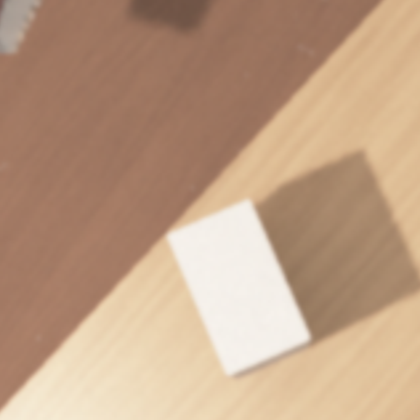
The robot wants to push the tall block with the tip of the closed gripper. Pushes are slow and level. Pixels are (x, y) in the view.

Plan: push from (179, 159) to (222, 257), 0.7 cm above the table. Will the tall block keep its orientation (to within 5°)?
Yes.
